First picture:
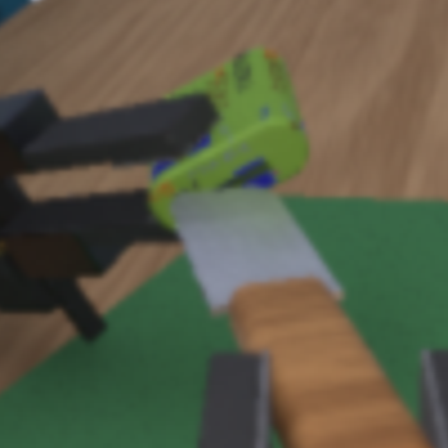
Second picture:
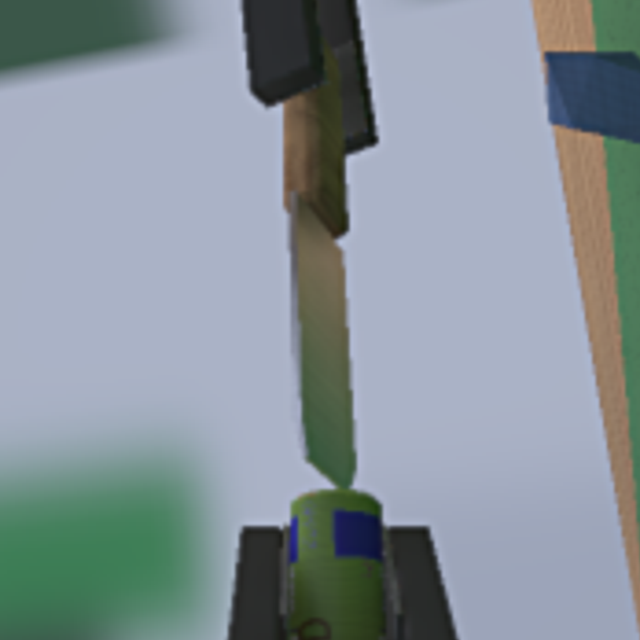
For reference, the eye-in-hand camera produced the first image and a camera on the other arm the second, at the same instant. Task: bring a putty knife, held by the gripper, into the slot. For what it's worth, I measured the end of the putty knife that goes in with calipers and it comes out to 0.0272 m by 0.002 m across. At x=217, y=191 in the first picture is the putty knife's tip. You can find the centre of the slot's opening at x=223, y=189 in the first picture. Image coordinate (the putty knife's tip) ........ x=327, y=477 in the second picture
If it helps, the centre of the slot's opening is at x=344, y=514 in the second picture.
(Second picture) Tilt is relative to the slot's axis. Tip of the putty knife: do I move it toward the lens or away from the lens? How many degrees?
Away from the lens, 9°

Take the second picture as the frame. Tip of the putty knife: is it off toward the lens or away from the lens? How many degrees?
Toward the lens, 9°

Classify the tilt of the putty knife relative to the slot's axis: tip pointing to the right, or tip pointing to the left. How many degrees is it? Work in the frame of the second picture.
Right, 2°

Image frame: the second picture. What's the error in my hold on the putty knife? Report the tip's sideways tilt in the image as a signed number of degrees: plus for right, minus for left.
2°

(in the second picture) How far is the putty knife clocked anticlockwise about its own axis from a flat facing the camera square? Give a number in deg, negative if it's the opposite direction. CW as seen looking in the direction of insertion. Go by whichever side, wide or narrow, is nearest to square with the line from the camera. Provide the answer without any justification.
-26

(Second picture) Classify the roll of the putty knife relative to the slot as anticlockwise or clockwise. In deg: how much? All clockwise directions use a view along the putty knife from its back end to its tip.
Clockwise, 28°

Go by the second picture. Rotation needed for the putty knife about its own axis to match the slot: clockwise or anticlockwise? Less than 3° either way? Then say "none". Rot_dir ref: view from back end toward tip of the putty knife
Anticlockwise

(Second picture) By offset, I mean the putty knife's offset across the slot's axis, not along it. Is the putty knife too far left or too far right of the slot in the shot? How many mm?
Left, 3.5 mm

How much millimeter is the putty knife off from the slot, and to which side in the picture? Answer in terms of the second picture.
3.5 mm to the left

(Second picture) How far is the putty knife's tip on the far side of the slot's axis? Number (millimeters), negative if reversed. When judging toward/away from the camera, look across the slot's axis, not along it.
-0.1

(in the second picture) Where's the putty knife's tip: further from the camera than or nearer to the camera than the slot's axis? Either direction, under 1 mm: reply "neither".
neither
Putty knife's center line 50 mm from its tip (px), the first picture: x=255, y=262
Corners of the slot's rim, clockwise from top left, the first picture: x=174, y=209, x=266, y=159, x=272, y=169, x=180, y=218
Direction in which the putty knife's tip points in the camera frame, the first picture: [-0.21, -0.27, 0.94]
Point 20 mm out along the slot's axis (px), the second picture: x=342, y=425
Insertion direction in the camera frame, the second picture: [0.00, 0.90, -0.43]
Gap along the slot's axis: 8.2 mm
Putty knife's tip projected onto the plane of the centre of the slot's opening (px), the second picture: x=328, y=514
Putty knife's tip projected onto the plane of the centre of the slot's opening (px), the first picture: x=216, y=179

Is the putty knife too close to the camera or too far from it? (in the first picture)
Too close

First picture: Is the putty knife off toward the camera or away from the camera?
toward the camera
